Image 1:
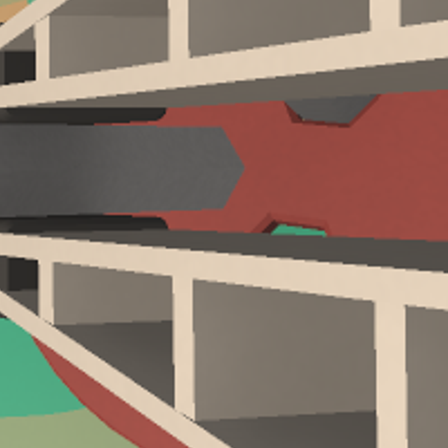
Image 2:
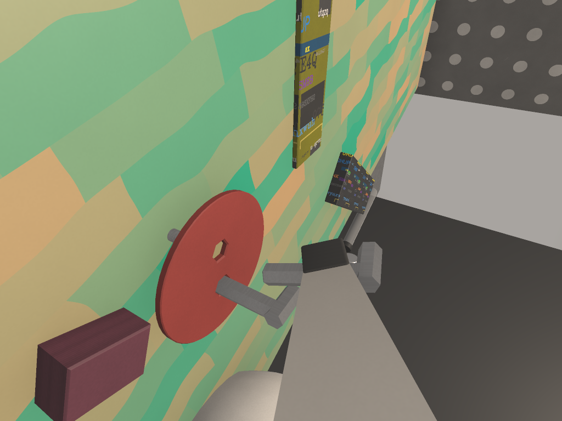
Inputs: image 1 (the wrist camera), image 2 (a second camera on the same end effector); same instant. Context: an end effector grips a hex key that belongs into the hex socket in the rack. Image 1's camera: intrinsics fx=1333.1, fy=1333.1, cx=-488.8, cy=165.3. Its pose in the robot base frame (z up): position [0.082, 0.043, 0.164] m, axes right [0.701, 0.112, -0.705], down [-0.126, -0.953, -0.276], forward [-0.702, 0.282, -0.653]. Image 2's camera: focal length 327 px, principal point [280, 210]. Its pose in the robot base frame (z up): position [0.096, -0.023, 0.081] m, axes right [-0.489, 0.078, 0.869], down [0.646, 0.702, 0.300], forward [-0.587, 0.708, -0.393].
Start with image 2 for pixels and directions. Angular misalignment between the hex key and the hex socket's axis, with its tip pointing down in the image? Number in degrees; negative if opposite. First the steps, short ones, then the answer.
Tip at [266, 274]
30 mm back along its center line: [340, 275]
If it were straight, that would be at [336, 305]
The difference has a component of 29.3 px up in the image
At about 2.76 px/mm, that's 29.3 / 2.76 = 10.6 mm
Its tail end leans asin(10.6 / 30) = 21° that way, so its tip points down in the image
=> 21

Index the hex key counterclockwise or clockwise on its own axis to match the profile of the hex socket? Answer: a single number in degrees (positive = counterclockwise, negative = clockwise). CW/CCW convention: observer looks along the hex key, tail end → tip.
-6

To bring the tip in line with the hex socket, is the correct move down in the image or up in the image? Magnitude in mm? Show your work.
Tip at [266, 274], hex socket at [220, 251]
Gap along the axis ≈ 21.2 mm
Pushed straight in, it lands at [224, 255]
Its miss has a component of 2.8 px down in the image
Scale that way ≈ 2.41 px/mm
Offset = 2.8 / 2.41 = 1.2 mm
=> Up, 1.2 mm

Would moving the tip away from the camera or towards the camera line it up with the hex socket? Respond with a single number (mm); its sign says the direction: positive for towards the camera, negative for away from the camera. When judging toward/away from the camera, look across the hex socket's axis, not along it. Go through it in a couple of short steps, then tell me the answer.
Image 2: tip at [266, 274], hex socket at [220, 251]
Image 1: tip at [203, 168], hex socket at [286, 259]
Let g be the gap along the axis, d the offset away from image 2's camera, and s the offset downward in image 2
s ≈ 1.2 mm
In image 2 it looks 20.4 mm out along the axis: 0.86 g + 0.5 d = 20.4
In image 1 it looks 10.8 mm out along the axis: 0.36 g + 0.88 d - 0.31 s = 10.8
Solving: g = 21.4 mm, d = 3.9 mm
=> 3.9
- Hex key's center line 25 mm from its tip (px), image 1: [26, 170]
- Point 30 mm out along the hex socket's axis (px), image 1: [180, 184]
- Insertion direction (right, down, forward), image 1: [0.70, 0.28, 0.65]
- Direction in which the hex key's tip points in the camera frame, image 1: [0.87, -0.01, 0.48]
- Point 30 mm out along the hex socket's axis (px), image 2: [283, 278]
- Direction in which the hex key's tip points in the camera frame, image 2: [-0.92, 0.07, 0.38]
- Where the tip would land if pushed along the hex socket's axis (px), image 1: [275, 222]

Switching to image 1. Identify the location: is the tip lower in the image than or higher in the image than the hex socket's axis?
Higher

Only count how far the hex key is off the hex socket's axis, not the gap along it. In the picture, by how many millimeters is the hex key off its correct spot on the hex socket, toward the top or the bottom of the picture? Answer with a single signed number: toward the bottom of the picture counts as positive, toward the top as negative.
-4.3 mm

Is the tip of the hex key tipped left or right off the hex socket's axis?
Right

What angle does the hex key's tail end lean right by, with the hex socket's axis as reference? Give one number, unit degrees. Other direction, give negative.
-18
